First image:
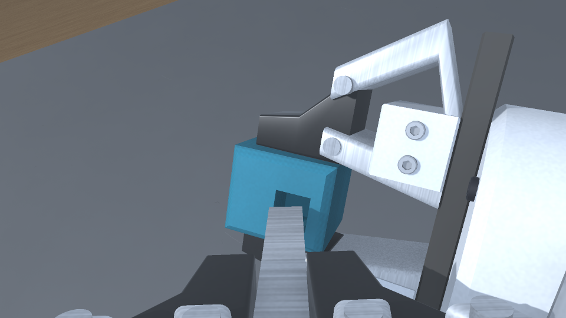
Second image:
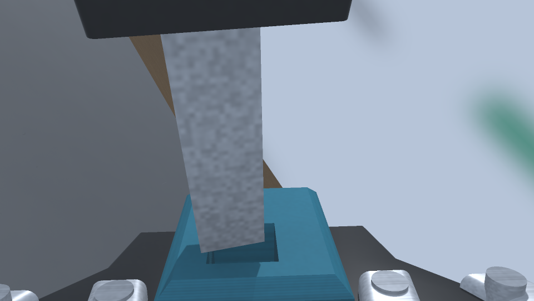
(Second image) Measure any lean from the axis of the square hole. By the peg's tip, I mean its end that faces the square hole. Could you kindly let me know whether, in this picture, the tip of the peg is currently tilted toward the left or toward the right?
The tip is tilted toward the right.
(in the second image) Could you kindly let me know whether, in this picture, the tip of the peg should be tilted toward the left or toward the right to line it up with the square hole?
The tip should be tilted toward the left.
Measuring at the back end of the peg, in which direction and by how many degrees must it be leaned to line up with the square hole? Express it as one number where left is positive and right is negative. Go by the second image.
-1.8°
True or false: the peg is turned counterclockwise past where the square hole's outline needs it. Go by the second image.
True
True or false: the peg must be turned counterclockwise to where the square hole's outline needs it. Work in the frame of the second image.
False
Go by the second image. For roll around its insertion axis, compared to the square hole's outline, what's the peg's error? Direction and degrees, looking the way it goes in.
Counterclockwise 9.7°
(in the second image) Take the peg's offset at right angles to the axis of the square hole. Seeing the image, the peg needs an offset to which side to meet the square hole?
The right
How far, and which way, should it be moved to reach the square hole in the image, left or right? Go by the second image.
1.9 mm right
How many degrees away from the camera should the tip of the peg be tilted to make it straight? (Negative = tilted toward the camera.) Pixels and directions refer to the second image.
-17.8°
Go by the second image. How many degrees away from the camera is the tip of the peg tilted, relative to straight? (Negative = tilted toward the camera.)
17.8°
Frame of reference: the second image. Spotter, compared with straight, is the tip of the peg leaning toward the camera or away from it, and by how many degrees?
Away from the camera, 17.8°
